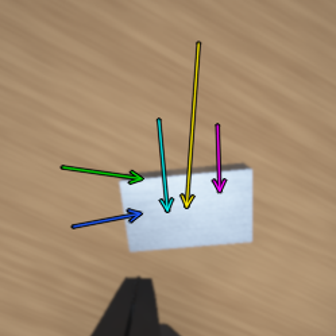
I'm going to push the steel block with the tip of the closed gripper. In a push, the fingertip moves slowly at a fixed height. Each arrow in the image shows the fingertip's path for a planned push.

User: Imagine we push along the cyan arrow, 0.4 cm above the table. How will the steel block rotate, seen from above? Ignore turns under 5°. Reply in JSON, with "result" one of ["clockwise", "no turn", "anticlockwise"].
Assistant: {"result": "anticlockwise"}
